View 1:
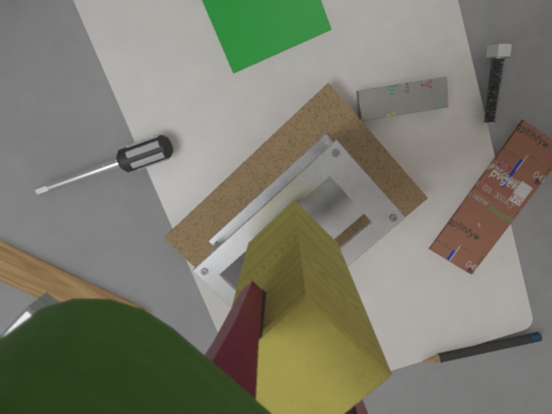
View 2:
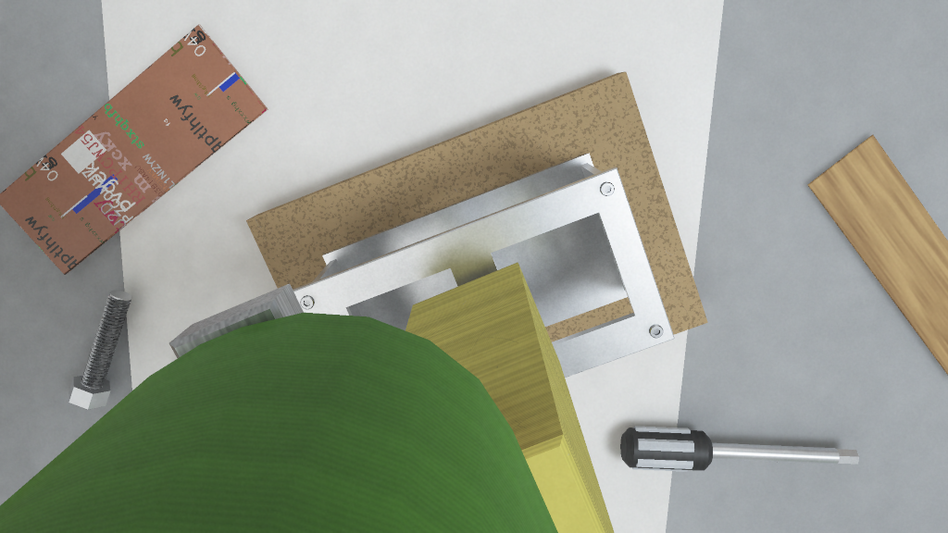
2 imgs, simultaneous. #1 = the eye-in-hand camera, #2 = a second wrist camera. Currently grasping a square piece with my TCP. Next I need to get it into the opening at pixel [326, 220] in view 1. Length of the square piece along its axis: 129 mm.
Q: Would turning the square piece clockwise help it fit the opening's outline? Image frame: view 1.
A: Yes.
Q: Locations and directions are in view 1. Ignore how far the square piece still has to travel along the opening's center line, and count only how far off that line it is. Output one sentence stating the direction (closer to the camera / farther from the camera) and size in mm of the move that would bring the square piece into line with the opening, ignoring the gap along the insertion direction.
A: Move it 8 mm closer to the camera.
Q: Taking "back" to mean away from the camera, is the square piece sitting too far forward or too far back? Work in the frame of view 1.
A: too far back
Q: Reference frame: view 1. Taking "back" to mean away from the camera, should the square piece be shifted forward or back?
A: forward
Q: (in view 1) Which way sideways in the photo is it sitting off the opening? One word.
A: left
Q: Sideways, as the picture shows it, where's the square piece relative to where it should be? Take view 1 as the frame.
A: Too far left
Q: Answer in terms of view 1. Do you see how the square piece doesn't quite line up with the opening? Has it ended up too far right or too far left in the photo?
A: It's ended up too far left.
